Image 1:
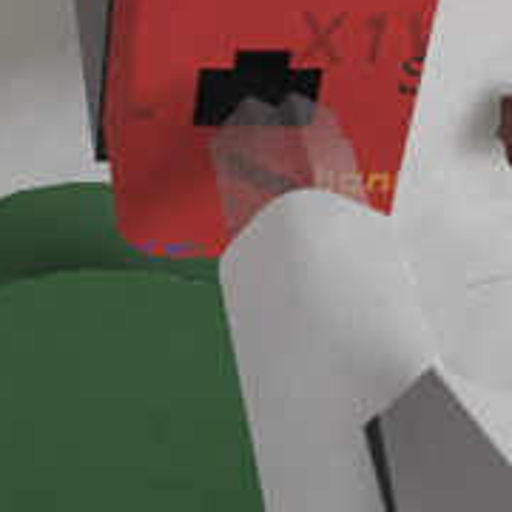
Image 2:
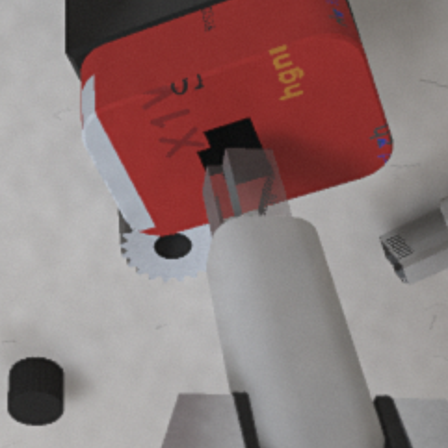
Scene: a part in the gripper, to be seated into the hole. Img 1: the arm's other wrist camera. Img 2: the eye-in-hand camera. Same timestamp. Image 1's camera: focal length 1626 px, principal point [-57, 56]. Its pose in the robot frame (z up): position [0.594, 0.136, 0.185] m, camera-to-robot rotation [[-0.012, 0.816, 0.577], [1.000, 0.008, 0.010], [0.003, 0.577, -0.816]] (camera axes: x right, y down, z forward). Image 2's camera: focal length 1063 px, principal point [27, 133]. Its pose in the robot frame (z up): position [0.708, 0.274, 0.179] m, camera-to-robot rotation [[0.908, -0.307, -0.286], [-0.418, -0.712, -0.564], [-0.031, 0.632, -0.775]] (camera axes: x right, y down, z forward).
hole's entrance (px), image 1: [256, 97]
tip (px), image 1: [278, 139]
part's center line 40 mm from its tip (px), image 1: [367, 482]
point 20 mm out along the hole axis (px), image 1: [293, 232]
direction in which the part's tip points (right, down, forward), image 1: [-0.01, -0.61, 0.79]
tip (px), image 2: [242, 178]
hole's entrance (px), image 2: [238, 153]
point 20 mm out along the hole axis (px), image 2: [257, 247]
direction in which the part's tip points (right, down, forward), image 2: [-0.01, -0.61, 0.79]
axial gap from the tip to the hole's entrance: 7 mm
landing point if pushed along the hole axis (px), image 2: [236, 148]
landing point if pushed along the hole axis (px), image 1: [266, 97]

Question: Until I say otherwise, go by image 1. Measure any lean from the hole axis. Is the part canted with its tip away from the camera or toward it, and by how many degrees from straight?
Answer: Tip toward the camera, 3°

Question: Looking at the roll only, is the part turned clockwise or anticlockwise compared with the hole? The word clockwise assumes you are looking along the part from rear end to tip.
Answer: clockwise

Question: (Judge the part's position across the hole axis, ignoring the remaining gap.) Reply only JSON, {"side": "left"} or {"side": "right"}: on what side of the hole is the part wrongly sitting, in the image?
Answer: {"side": "right"}
